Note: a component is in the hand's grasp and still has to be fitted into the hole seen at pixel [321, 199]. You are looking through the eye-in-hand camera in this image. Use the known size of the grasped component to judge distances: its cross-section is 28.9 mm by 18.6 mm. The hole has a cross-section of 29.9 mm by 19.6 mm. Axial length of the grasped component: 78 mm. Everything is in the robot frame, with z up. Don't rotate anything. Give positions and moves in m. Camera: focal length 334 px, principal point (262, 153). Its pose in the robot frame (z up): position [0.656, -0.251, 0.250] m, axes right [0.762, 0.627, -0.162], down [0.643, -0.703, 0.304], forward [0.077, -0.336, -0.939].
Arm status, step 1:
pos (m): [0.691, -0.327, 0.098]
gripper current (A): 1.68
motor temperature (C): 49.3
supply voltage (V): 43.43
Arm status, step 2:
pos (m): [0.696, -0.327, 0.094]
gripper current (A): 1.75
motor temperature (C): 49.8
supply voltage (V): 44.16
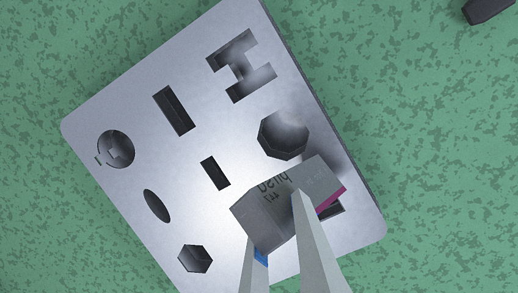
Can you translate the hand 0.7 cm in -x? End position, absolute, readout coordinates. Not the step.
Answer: [0.689, -0.327, 0.094]
